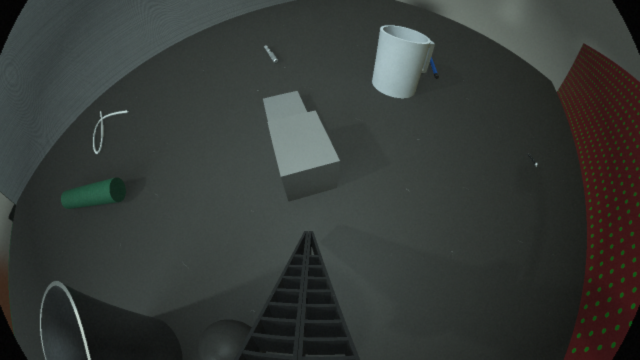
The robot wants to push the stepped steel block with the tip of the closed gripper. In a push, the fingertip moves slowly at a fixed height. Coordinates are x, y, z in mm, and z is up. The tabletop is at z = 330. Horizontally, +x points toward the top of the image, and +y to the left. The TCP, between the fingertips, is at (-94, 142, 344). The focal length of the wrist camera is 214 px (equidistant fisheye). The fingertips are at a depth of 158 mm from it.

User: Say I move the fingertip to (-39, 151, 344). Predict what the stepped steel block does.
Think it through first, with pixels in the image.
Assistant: The push goes from (309, 238) to (300, 177).
In the image, it goes mostly up.
The center of mass is at (297, 142).
The push's line passes through the center of mass.
Pushing up, through the center of mass, slides it with almost no turn.
Answer: It slides along with almost no turn.

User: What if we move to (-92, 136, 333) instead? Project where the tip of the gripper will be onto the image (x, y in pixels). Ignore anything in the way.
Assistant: (317, 240)
